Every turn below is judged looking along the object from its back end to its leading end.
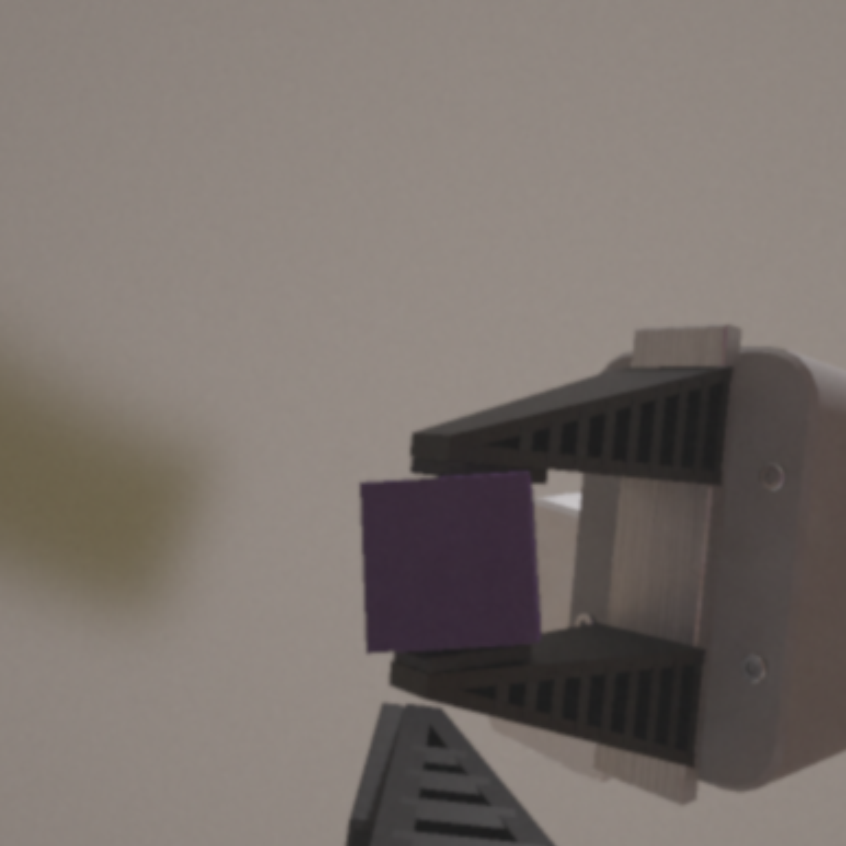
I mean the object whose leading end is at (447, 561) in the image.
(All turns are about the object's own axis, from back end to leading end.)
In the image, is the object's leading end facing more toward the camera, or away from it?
toward
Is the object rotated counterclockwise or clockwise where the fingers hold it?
clockwise
